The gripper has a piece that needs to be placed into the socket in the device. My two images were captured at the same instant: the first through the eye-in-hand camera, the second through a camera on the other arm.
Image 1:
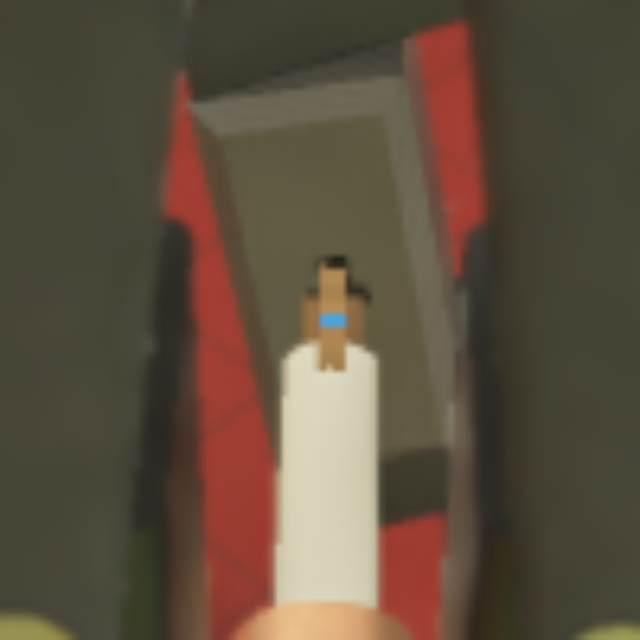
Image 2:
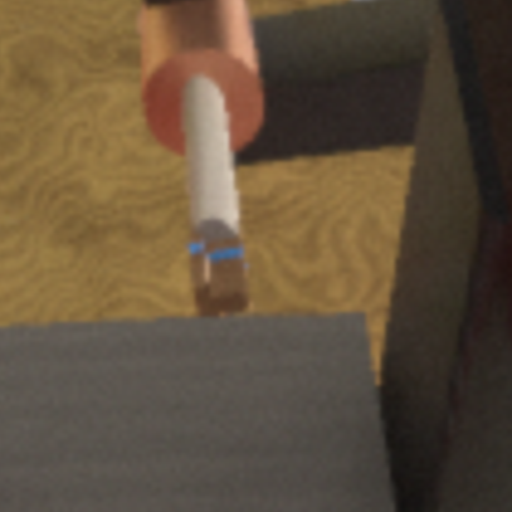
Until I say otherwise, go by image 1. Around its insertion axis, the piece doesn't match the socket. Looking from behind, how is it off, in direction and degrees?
Clockwise by 10°

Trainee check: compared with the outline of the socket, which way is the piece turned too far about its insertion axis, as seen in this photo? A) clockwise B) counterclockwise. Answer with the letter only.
A

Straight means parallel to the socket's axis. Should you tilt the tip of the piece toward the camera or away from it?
away

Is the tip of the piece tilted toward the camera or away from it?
toward

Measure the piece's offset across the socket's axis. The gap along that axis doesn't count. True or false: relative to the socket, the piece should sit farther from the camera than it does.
True

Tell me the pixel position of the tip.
(332, 289)

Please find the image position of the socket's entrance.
(336, 282)

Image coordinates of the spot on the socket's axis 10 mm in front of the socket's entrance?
(338, 359)

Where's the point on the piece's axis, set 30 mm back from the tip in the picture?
(326, 580)

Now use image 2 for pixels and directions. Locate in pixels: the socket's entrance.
(137, 394)

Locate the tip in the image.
(223, 305)

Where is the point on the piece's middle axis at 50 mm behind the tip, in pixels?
(198, 54)

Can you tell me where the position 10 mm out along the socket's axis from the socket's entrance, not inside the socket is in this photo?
(139, 319)

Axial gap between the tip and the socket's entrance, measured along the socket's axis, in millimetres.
10.4 mm

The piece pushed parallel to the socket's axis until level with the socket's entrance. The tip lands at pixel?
(226, 383)

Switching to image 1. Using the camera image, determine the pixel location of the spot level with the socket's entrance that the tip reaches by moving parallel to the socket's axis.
(330, 210)
